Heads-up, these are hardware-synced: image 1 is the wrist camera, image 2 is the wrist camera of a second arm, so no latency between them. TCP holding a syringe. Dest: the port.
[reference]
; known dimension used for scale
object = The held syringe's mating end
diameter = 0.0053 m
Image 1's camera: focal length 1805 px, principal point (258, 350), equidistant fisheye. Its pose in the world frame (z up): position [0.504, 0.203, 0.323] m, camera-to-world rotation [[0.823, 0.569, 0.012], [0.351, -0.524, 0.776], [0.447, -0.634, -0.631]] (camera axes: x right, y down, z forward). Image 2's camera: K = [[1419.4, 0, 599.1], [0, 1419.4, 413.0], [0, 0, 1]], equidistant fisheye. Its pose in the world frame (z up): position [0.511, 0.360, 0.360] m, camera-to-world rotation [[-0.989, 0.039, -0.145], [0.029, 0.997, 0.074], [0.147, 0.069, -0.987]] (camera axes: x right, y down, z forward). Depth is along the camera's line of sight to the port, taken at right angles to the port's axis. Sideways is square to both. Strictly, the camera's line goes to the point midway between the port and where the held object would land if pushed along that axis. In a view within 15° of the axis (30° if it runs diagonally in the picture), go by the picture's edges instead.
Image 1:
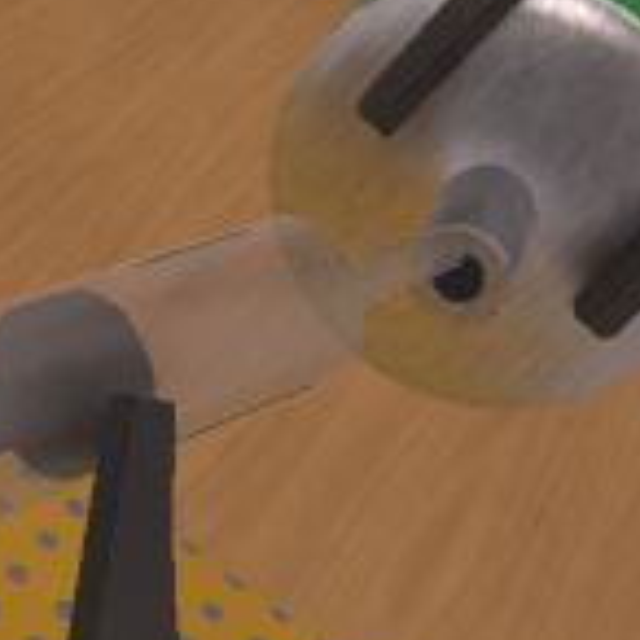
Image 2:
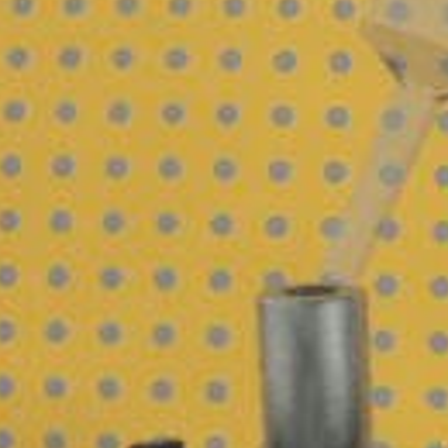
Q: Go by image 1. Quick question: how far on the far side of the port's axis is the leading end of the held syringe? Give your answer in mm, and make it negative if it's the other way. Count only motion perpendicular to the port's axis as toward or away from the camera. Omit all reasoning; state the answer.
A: -3

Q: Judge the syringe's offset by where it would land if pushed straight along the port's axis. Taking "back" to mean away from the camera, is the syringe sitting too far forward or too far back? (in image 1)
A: too far forward

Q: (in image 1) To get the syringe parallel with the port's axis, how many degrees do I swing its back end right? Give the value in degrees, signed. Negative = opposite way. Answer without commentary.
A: +27

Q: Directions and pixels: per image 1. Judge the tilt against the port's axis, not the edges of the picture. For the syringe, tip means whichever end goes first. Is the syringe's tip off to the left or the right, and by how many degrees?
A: The right, 27°

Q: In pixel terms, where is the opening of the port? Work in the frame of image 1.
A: (458, 277)

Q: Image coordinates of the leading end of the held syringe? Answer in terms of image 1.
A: (449, 247)

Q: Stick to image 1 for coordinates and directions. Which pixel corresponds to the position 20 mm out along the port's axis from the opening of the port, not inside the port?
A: (423, 354)

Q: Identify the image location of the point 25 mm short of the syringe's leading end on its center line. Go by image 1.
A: (283, 307)

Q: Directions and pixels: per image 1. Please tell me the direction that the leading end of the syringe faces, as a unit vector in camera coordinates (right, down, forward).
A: [0.68, -0.26, 0.68]

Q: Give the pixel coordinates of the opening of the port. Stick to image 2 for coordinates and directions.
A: (311, 290)

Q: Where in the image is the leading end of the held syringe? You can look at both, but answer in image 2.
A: (337, 279)

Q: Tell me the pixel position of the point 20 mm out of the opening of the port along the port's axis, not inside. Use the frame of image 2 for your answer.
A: (304, 85)

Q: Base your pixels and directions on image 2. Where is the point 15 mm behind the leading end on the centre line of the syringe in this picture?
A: (399, 136)

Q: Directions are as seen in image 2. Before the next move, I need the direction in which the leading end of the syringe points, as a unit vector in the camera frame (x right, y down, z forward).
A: [-0.39, 0.92, -0.03]

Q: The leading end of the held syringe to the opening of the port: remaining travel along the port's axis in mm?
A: 2 mm

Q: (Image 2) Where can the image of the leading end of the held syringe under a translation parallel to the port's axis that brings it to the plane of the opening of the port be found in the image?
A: (337, 294)

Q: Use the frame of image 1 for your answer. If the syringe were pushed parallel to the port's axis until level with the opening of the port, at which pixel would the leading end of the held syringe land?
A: (451, 242)

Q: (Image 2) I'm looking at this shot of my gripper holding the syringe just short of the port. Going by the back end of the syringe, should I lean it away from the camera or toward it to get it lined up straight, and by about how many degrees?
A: Toward the camera, 12°
